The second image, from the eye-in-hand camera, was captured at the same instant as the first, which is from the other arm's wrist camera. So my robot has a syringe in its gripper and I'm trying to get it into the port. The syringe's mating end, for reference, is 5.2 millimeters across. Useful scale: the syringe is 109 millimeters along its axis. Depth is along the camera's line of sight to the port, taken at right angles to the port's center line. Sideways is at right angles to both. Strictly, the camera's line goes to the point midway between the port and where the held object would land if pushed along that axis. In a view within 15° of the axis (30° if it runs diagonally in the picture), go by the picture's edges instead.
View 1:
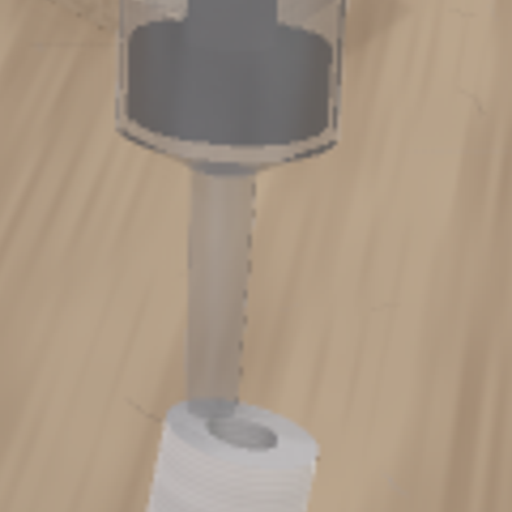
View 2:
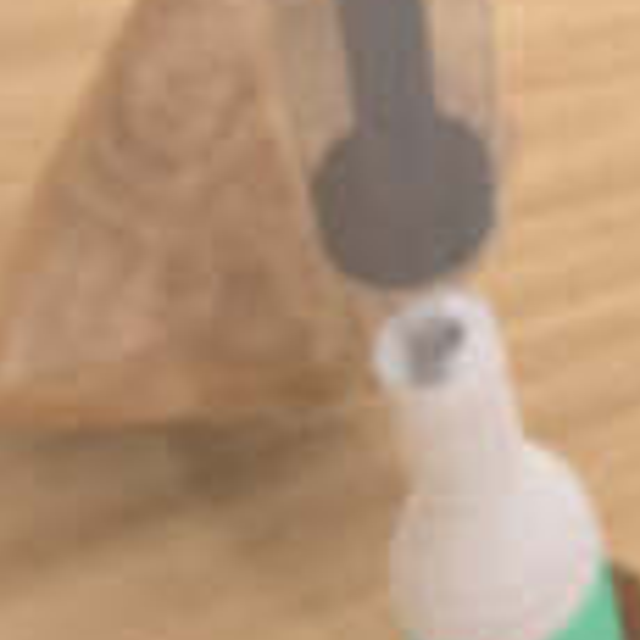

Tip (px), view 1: (211, 407)
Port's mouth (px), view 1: (241, 432)
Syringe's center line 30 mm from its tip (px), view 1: (230, 37)
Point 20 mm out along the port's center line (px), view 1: (291, 187)
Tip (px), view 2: (427, 367)
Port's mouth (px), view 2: (435, 338)
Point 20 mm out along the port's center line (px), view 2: (397, 204)
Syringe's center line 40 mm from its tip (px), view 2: (393, 98)
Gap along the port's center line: 0 mm
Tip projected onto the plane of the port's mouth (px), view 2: (428, 369)
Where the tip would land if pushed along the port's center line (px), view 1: (210, 412)
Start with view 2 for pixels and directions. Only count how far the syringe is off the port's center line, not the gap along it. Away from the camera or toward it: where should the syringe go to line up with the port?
Away from it
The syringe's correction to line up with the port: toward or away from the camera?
Away
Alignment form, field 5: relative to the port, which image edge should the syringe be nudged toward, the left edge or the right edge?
Right edge
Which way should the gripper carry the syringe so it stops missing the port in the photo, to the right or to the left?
It should carry it to the right.
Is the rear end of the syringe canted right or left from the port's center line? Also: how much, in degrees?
Right, 4.8 degrees
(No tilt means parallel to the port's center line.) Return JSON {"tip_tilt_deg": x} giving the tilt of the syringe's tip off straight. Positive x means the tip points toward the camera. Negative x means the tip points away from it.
{"tip_tilt_deg": -6.5}
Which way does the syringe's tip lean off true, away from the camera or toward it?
Away
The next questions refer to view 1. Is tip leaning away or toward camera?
away
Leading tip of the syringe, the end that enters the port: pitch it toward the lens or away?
Toward the lens
